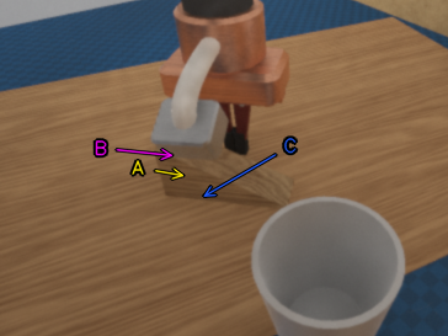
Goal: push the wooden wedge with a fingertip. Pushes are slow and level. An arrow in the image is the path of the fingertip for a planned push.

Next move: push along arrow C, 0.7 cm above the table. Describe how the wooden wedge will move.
It slides, and turns clockwise by about 35° (seen from above).
